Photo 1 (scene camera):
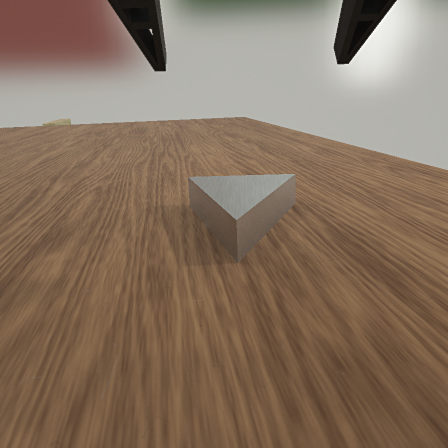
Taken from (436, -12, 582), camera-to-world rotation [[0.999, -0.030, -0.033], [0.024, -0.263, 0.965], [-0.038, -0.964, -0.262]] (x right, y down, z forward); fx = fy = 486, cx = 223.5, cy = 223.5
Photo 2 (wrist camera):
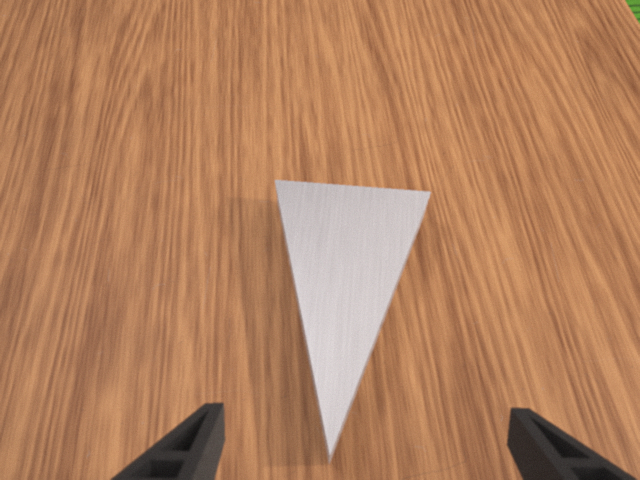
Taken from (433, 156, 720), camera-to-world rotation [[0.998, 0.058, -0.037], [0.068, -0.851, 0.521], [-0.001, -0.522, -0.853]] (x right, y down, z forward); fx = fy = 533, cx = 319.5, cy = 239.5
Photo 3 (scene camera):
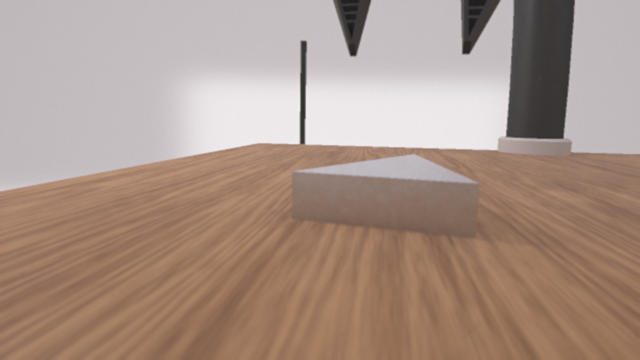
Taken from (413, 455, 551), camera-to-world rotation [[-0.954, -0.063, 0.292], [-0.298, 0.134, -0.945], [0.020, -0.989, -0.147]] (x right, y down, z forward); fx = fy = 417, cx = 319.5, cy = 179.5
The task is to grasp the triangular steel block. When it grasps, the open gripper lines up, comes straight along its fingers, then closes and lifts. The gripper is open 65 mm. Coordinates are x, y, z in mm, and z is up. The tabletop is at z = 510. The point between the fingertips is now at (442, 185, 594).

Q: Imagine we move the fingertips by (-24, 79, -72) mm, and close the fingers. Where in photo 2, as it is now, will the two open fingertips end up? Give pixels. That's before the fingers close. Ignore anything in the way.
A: (224, 265) and (377, 267)

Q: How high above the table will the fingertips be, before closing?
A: 12 mm

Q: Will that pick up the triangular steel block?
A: No.
